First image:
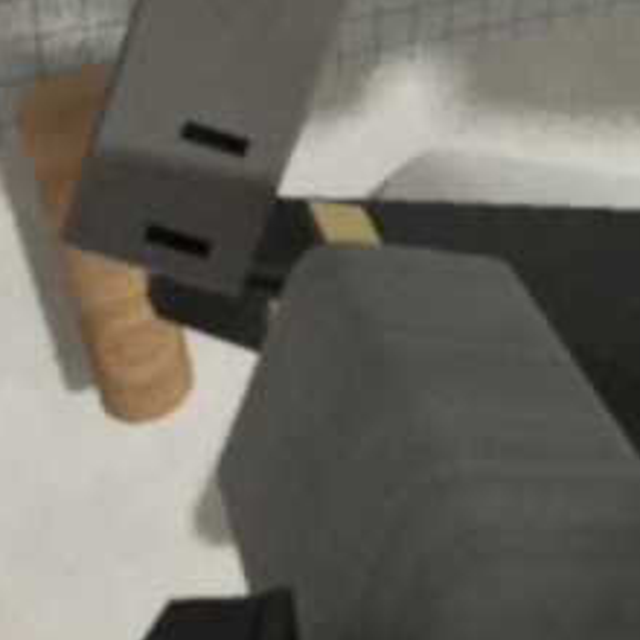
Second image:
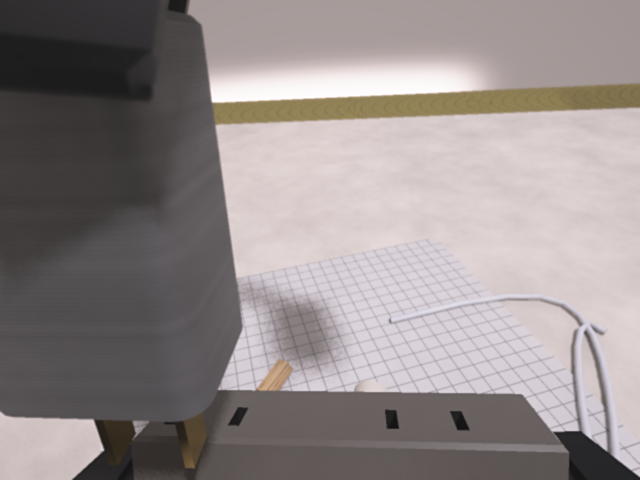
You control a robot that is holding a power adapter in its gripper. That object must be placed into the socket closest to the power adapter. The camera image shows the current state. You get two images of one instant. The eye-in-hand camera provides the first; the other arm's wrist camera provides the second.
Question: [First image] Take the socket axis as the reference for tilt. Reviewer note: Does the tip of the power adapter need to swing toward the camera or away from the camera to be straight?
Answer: The tip needs to swing 3° away from the camera.
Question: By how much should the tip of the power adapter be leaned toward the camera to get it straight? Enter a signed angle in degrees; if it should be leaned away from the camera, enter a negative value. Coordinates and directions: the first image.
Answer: -3°
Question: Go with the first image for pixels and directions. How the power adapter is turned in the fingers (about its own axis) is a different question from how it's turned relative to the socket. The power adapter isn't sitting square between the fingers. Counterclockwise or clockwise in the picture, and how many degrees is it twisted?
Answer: Clockwise, 26°
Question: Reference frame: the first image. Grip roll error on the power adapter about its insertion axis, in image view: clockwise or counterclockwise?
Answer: clockwise
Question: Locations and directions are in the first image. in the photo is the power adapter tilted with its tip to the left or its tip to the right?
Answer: left
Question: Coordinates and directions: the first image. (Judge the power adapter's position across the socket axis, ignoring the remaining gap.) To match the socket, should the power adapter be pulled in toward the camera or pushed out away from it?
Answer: Pulled in
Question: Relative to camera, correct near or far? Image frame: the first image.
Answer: Near
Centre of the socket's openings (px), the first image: (196, 191)
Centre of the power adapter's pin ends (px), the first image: (312, 258)
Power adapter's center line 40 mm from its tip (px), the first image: (446, 550)
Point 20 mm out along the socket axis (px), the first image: (169, 297)
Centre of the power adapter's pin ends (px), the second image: (160, 451)
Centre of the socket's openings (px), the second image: (207, 415)
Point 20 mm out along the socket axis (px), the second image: (201, 317)
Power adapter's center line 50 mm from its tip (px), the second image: (80, 155)
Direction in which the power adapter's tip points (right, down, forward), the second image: [0.04, 0.91, 0.41]
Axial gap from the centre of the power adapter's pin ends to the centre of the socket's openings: 1.1 mm
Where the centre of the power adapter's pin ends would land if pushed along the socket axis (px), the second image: (160, 457)
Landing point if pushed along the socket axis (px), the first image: (312, 252)
